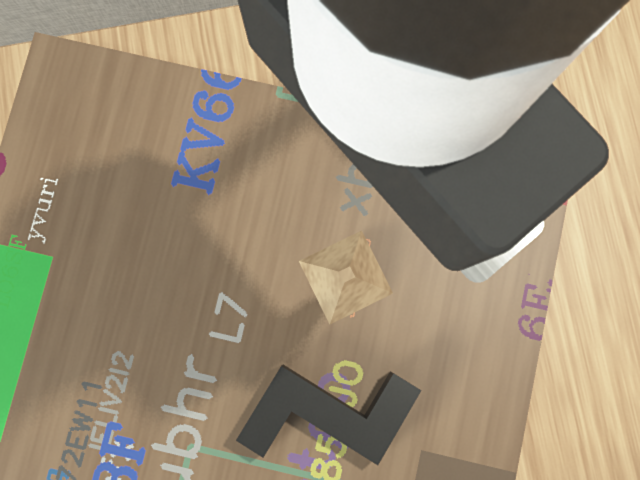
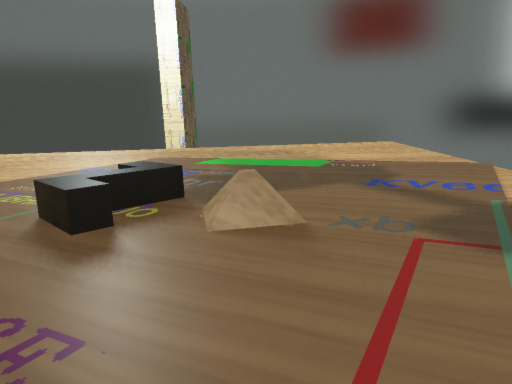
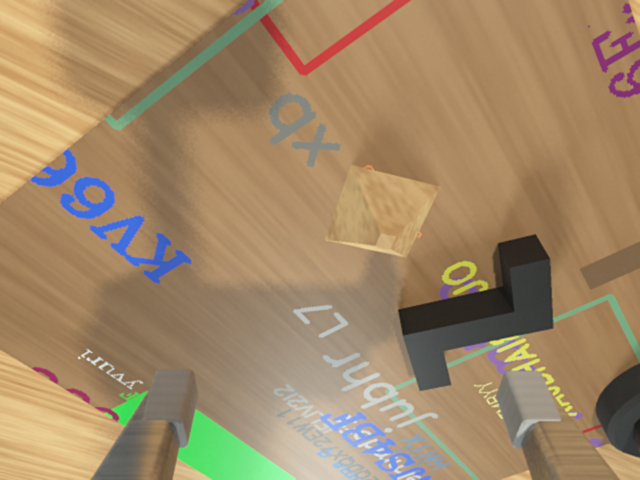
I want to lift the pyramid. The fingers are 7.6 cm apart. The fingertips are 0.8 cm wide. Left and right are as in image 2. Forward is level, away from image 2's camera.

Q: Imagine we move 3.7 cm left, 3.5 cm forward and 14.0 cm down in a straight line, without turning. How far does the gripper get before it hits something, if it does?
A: About 13.2 cm
